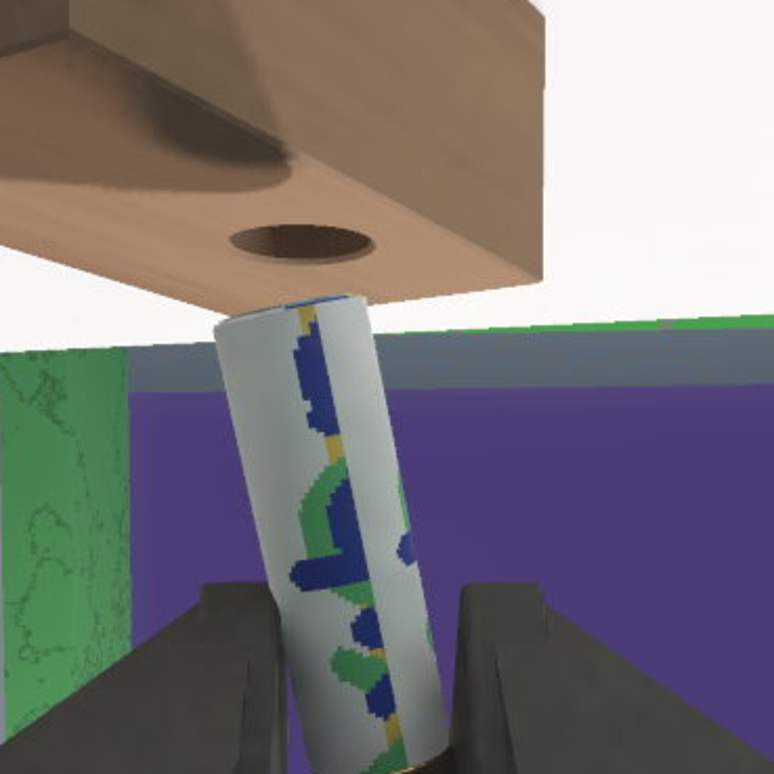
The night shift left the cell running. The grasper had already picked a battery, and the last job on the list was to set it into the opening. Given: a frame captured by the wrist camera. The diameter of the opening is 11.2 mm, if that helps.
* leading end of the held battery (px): (287, 307)
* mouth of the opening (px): (300, 246)
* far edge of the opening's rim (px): (299, 264)
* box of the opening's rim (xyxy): [229, 226, 370, 264]
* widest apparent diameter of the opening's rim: 141 px
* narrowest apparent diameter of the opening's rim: 38 px
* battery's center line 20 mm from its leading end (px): (348, 597)
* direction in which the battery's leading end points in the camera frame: [-0.20, -0.95, -0.24]
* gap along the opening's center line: 8.4 mm
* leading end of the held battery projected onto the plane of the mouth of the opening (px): (287, 179)
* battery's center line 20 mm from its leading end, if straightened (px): (288, 607)
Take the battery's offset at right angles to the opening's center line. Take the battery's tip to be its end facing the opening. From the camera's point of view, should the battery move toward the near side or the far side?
Toward the far side.
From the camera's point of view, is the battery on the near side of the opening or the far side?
The near side.
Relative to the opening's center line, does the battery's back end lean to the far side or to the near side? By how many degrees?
9° to the far side
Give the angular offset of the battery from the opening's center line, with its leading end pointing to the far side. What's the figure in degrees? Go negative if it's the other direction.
-9
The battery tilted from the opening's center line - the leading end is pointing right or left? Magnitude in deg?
12° left
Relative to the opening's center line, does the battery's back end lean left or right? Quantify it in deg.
12° right
